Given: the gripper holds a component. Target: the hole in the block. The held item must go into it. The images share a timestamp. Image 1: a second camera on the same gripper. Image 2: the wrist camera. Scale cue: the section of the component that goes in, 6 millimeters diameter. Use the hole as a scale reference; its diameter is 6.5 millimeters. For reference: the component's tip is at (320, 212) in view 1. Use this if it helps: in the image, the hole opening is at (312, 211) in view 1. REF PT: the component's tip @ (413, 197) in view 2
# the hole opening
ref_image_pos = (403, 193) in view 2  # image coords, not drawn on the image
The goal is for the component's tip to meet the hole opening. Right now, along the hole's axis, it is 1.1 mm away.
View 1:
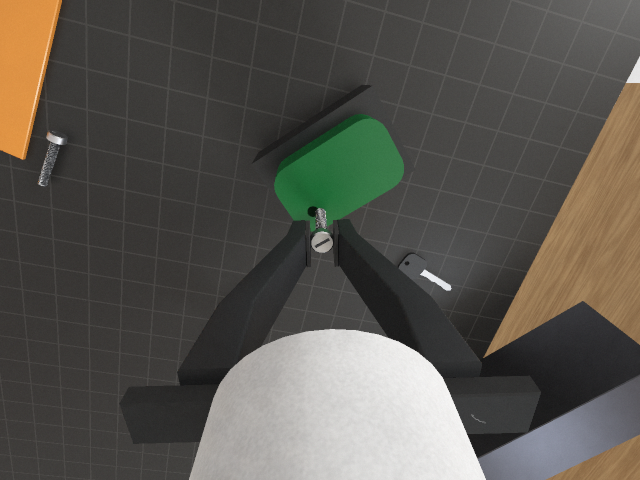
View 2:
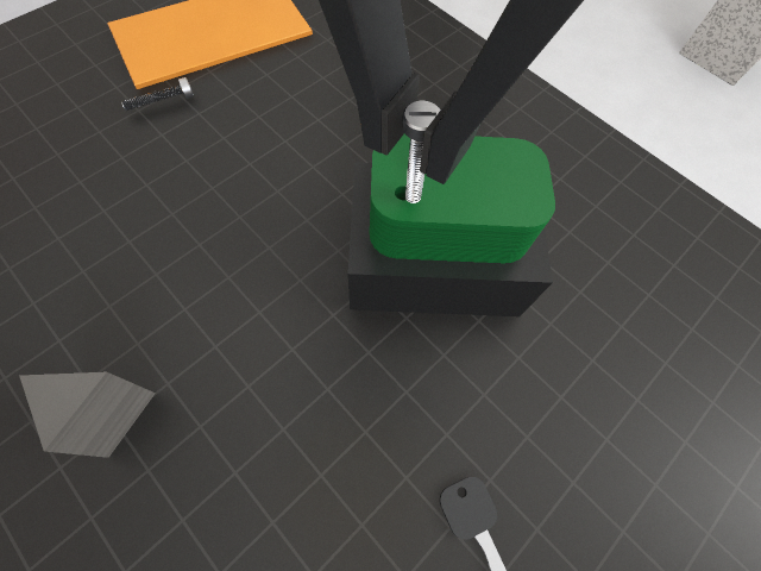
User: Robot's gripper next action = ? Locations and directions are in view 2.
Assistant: Swing the component's rear end 2 degrees right, pivoting on its leading end. Shift the component 3.8 mm left and 2.0 mm away from the camera. Then guide it straight in.
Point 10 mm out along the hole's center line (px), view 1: (313, 217)
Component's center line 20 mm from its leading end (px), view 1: (321, 226)
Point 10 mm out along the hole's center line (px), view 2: (405, 175)
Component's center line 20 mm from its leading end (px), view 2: (417, 160)
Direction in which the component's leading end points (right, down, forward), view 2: [0.00, 0.40, 0.91]
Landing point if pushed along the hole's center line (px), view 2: (412, 198)
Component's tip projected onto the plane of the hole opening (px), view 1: (320, 211)
